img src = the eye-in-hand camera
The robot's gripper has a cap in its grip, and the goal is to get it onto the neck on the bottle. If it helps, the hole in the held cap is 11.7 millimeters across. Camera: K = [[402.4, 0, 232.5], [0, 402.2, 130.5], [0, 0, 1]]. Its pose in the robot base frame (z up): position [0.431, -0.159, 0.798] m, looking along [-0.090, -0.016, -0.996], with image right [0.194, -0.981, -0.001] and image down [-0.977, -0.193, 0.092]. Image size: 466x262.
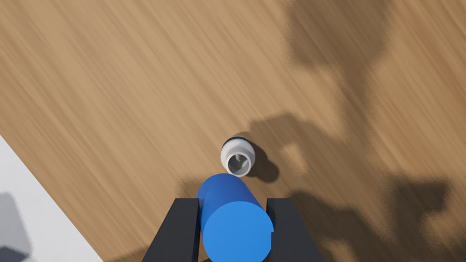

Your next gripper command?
Swing the cap's back end 8° left, pivoting on its leading end. Shift the cap 5.0 mm right and 2.4 mm up in the image. Then guide it straight on.

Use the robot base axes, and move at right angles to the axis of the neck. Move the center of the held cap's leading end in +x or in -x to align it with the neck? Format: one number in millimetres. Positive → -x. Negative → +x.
-3.3

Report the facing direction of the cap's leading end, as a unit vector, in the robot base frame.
[-0.02, 0.14, -0.99]

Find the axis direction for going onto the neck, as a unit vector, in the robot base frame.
[0.00, 0.00, -1.00]

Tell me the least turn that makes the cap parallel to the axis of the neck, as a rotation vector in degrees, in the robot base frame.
[-8, -1, 0]
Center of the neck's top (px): (238, 164)
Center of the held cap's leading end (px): (223, 199)
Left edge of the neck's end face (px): (225, 164)
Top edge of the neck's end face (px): (238, 151)
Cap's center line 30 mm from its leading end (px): (238, 235)
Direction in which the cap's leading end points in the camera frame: [-0.14, -0.10, 0.99]
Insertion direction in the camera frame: [0.00, -0.09, 1.00]
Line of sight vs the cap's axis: 16°
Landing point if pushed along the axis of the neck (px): (226, 170)
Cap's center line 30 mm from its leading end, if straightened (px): (219, 234)
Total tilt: 8°
